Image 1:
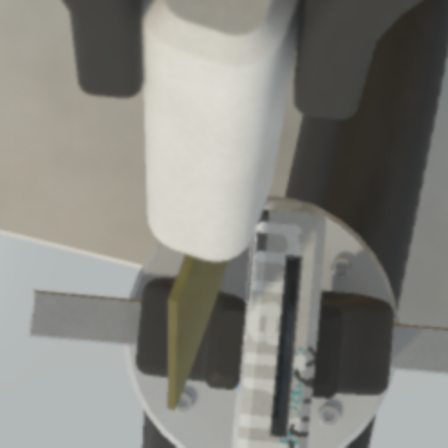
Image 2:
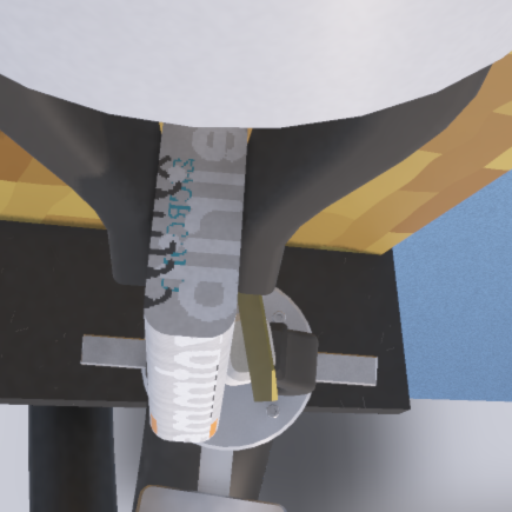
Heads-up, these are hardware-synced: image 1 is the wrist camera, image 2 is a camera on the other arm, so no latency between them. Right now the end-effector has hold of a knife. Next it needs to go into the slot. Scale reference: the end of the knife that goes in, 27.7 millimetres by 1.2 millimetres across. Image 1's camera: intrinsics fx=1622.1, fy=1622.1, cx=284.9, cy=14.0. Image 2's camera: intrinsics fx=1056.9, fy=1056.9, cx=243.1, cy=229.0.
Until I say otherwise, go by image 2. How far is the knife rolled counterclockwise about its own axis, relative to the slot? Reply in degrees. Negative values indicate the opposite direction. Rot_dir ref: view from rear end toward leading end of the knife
-14
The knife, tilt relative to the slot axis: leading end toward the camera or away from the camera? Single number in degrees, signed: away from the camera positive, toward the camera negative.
-16
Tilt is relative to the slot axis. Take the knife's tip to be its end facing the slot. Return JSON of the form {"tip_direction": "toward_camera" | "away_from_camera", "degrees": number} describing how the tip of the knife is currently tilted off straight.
{"tip_direction": "toward_camera", "degrees": 16}
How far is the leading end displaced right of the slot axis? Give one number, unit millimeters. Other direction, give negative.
14.2
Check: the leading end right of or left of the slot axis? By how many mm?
14.2 mm right
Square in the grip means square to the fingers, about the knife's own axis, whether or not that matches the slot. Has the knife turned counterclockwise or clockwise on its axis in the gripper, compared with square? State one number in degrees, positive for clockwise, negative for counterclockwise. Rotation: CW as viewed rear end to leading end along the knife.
14
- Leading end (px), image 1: [200, 337]
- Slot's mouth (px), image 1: [286, 345]
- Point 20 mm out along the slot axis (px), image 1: [292, 349]
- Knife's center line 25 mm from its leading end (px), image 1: [203, 293]
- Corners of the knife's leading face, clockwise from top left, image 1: [215, 290], [218, 291], [184, 387], [181, 386]
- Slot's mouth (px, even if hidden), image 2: [189, 304]
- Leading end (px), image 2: [265, 325]
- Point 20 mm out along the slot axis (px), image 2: [187, 342]
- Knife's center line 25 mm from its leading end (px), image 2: [257, 334]
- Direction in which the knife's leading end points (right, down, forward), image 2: [0.05, -0.16, -0.99]
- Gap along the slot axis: 8.0 mm
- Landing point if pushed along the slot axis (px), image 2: [269, 309]
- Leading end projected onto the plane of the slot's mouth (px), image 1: [200, 336]
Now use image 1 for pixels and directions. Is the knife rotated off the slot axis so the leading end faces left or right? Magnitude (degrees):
2° left
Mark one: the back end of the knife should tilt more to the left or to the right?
left
